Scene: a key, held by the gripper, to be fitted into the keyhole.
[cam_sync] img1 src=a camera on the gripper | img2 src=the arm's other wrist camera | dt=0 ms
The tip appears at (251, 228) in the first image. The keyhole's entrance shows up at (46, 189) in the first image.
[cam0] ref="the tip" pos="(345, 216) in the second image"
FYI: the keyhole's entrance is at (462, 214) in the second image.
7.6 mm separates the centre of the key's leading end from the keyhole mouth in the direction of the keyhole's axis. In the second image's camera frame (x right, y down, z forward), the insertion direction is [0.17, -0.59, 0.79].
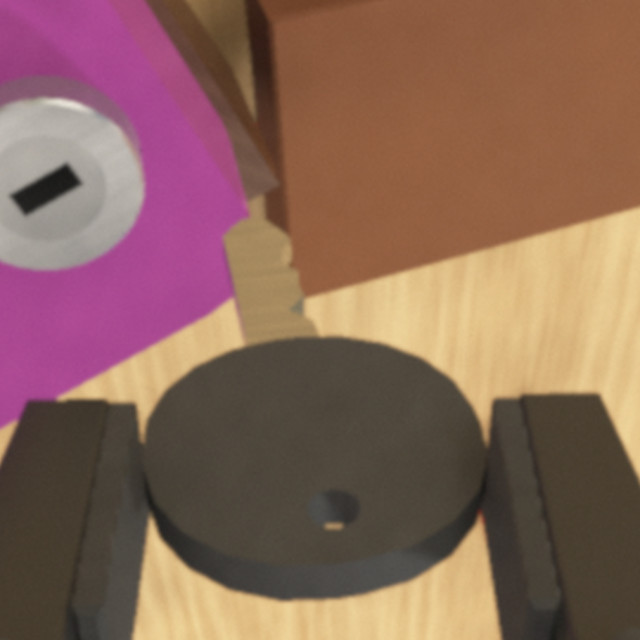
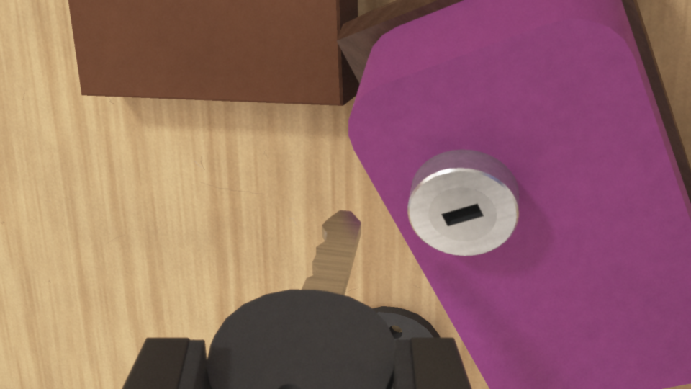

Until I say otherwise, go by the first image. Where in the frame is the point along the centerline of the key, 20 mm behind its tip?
(281, 338)
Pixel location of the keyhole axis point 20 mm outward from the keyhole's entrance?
(43, 288)
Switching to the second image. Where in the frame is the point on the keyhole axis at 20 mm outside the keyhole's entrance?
(455, 286)
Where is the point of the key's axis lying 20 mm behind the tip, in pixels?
(323, 288)
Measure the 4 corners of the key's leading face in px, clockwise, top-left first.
(340, 209), (351, 211), (351, 222), (340, 221)
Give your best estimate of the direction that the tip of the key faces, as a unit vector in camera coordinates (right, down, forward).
[0.18, -0.57, 0.80]
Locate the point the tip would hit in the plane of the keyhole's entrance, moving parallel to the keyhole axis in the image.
(352, 191)
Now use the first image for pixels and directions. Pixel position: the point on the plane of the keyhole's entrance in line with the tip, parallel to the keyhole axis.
(242, 195)
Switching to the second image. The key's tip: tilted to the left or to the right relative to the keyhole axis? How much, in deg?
right, 1°
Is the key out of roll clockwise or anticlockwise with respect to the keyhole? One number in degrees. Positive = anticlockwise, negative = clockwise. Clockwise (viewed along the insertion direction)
-27
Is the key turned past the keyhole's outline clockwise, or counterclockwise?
clockwise
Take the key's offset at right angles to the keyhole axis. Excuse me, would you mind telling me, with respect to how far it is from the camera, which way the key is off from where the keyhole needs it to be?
Too near the camera
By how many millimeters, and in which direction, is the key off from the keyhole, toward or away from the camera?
0.7 mm toward the camera
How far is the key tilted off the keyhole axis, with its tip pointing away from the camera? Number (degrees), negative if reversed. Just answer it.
1
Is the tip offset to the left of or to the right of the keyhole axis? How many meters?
left, 0.0213 m
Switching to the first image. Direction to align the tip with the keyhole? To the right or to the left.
left
